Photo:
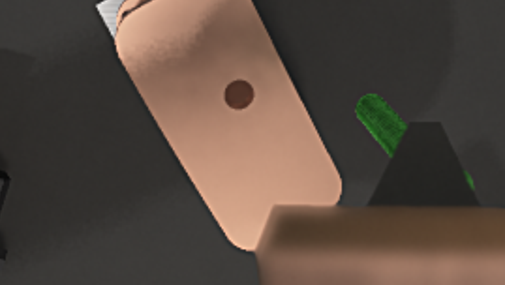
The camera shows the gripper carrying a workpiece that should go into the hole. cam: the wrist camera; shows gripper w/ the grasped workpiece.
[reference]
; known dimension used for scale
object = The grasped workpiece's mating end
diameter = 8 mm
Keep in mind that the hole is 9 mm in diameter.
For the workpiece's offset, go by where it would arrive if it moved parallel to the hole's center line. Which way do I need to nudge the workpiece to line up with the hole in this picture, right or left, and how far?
Left, 29.5 mm
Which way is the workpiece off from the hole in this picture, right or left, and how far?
Right, 29.5 mm
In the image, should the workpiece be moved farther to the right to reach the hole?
No
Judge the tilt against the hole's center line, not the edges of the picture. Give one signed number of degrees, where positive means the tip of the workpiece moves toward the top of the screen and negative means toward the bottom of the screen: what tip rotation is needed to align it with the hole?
-5
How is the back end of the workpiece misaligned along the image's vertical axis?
Tilted down
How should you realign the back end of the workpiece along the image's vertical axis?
Tilt it up
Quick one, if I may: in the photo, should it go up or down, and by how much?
Down, 1.5 mm
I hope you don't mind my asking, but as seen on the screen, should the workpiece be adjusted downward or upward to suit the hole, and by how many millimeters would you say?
Downward, 1.5 mm
